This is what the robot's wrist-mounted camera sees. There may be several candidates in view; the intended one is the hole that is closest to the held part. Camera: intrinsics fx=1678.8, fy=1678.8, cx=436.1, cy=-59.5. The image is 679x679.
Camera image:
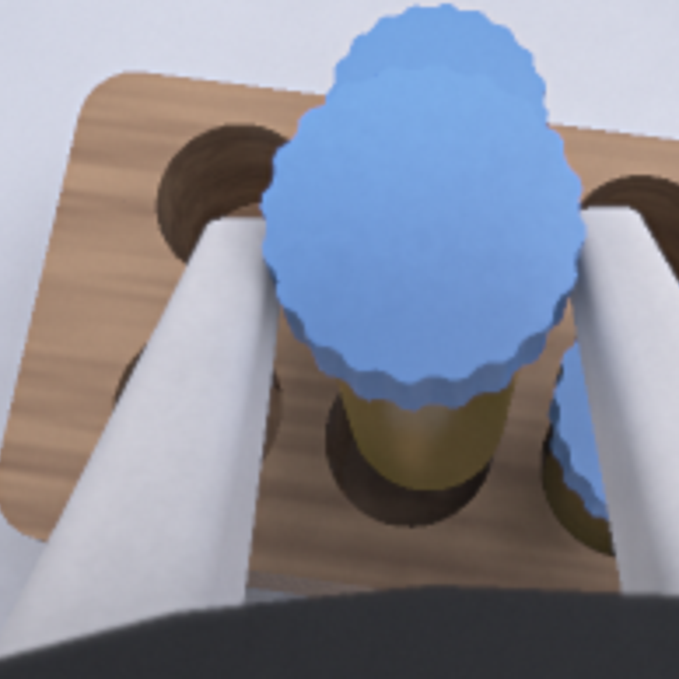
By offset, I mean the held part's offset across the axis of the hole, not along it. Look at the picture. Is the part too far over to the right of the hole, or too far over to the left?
right

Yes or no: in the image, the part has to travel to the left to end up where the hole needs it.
Yes

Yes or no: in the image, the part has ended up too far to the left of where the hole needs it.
No

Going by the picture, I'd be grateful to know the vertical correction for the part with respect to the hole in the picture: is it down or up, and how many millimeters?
Down, 2.1 mm

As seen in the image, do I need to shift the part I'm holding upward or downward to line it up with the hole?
downward
